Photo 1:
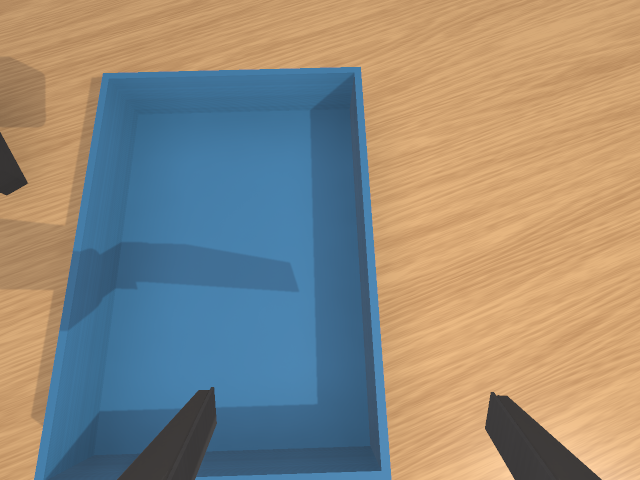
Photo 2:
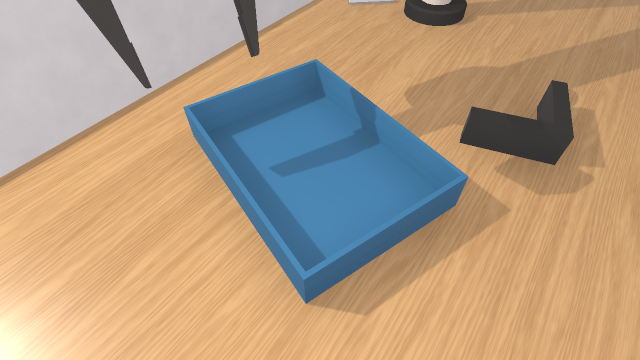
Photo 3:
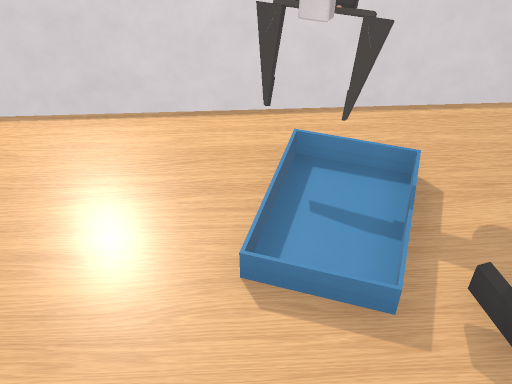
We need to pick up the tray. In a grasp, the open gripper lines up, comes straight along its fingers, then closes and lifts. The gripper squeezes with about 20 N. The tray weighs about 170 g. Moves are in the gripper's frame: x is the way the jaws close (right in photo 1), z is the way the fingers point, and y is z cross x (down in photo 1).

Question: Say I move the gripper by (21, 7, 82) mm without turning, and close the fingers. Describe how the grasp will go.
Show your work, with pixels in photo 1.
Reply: Open fingertips: (300, 309) and (454, 312)
Their height above the table: 13 mm
Way in: clear.
The fingers overlap it by 31 mm from their tips.
Width at the pads: 4 mm
Once gripped, the pads press on it head-on.
Weight: about 170 g
Center of mass: (236, 255)
The pads can hold that.
Answer: It's held firmly, and lifts cleanly.

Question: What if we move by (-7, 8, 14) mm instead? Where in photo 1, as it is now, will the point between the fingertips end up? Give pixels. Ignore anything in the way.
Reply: (327, 397)

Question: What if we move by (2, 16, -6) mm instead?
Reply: (357, 468)

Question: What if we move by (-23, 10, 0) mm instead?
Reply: (277, 433)

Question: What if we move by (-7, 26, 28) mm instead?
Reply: (326, 410)
